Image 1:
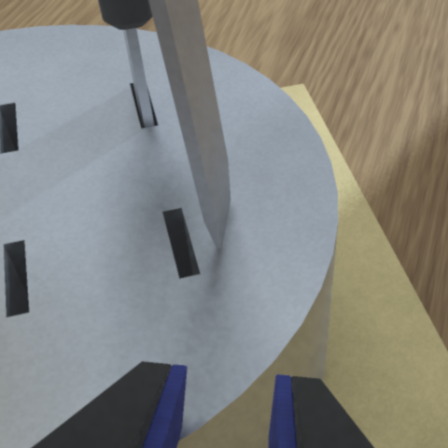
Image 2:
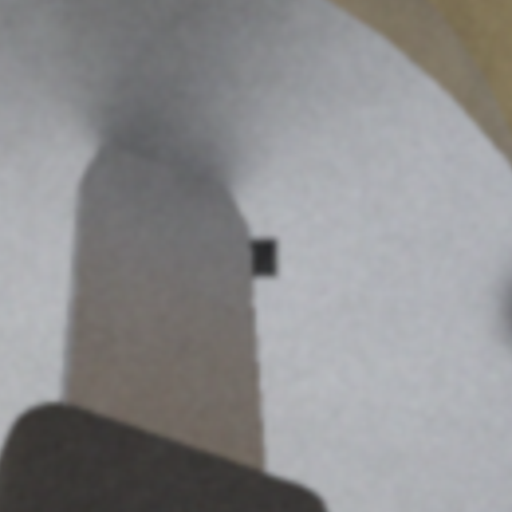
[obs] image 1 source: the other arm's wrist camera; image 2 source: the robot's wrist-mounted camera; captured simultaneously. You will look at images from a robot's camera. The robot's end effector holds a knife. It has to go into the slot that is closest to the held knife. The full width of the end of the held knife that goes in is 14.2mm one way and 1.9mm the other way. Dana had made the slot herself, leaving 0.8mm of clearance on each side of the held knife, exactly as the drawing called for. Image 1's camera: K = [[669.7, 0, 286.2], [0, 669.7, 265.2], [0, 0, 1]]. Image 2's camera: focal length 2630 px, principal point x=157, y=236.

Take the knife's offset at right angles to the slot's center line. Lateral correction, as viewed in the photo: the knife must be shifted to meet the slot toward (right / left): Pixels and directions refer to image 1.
Left

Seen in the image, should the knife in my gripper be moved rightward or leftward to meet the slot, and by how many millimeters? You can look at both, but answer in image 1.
Leftward, 7.6 mm

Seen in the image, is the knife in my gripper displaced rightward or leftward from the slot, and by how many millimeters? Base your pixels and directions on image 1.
Rightward, 7.6 mm

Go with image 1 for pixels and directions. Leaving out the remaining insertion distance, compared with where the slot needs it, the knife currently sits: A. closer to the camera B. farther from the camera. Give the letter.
B

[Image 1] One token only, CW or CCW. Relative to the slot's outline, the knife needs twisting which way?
CCW

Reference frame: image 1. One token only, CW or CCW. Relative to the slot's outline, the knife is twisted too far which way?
CW

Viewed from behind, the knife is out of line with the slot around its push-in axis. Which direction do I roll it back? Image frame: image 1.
Counterclockwise

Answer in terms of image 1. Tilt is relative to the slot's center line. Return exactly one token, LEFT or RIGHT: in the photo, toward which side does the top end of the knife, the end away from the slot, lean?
LEFT

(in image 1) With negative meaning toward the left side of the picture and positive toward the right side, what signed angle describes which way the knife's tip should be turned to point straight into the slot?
-5°

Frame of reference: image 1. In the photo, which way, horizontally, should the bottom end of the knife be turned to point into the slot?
Left
